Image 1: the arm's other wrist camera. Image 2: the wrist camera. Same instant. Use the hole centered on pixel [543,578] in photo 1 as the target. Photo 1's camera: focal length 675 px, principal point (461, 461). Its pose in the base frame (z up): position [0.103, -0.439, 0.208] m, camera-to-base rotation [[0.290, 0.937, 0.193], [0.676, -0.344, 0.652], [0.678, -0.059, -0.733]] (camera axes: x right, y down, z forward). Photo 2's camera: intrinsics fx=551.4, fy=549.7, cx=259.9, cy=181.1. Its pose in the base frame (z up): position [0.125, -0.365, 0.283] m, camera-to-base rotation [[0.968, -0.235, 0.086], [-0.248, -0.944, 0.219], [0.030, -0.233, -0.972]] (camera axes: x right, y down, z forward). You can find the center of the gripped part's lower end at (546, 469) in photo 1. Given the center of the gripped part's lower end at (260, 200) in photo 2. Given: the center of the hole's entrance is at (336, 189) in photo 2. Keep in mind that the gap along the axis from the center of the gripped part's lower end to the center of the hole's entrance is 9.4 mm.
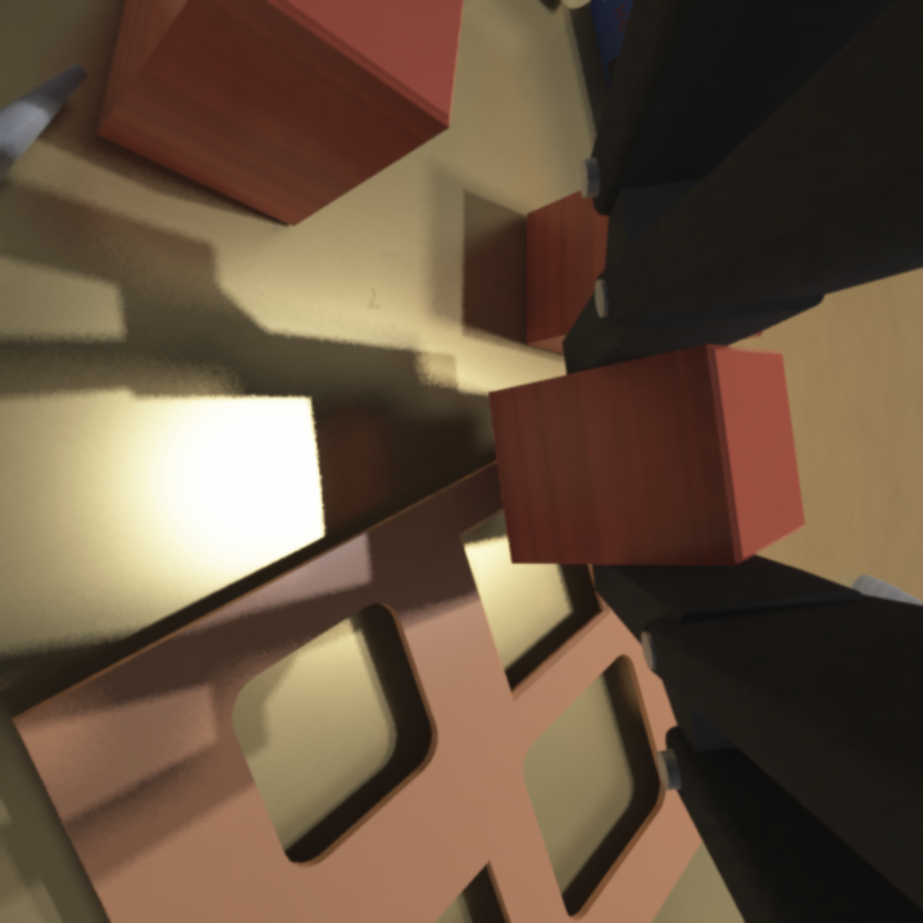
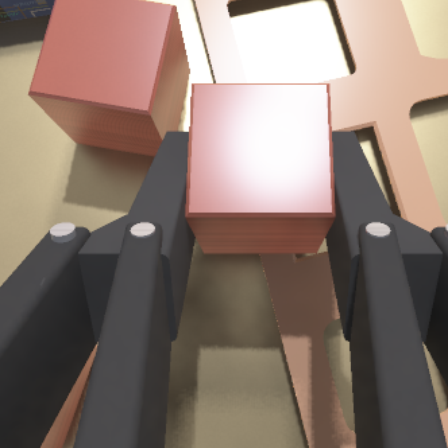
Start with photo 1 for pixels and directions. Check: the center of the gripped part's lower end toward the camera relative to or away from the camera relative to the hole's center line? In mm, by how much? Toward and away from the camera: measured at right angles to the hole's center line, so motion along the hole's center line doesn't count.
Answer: toward, 10.1 mm
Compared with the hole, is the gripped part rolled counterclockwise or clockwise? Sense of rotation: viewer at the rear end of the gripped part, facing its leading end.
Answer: clockwise
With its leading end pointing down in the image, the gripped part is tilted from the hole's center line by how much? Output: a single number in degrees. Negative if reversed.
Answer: 2
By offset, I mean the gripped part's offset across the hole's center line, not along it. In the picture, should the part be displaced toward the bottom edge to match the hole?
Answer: Yes
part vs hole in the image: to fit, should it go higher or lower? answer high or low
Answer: low
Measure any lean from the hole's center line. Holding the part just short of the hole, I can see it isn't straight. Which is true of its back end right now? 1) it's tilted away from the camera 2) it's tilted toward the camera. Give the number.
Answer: 1
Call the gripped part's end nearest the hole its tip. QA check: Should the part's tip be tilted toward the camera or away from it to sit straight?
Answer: The tip should be tilted 4° away from the camera.
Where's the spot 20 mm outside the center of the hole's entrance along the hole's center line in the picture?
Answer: (615, 584)
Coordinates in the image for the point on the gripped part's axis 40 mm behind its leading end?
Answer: (732, 449)
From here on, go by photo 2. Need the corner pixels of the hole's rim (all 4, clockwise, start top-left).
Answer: (267, 149), (373, 124), (407, 230), (296, 258)
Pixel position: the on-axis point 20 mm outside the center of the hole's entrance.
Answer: (347, 174)
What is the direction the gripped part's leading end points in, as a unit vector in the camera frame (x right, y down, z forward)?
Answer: [0.00, 0.31, 0.95]
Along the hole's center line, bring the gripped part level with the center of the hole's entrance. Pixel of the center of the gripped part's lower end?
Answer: (259, 206)
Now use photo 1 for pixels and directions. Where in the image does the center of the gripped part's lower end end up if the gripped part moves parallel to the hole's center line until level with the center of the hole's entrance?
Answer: (513, 471)
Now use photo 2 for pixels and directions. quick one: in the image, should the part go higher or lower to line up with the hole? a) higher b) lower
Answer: a
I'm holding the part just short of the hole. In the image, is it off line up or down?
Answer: down
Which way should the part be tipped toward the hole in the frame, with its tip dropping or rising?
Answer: rising
